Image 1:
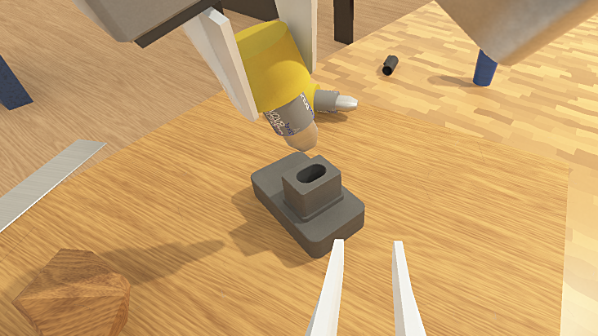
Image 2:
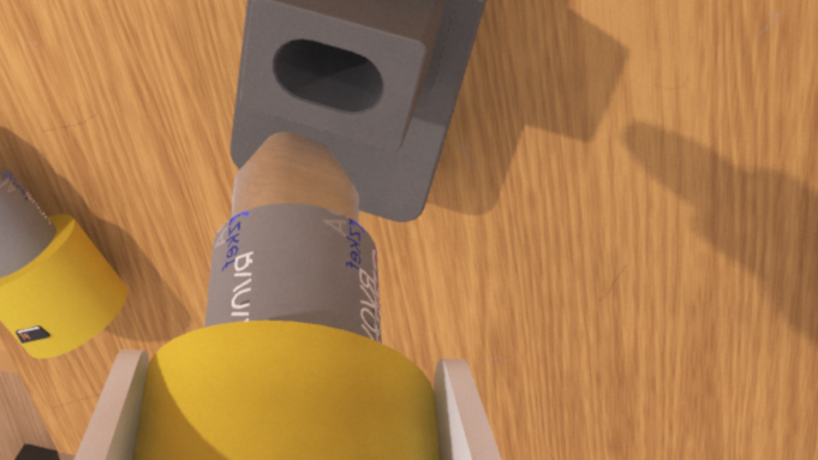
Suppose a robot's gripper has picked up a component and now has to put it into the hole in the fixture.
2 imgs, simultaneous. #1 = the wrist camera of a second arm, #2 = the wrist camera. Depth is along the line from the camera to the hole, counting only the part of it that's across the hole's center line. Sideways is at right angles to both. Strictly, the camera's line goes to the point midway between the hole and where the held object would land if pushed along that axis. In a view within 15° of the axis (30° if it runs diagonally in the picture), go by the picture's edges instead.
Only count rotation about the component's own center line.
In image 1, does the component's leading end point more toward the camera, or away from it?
Away
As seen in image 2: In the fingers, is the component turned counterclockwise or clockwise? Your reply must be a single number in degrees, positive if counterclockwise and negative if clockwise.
-23
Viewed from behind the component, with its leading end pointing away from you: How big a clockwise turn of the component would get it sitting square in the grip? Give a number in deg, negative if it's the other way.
-23
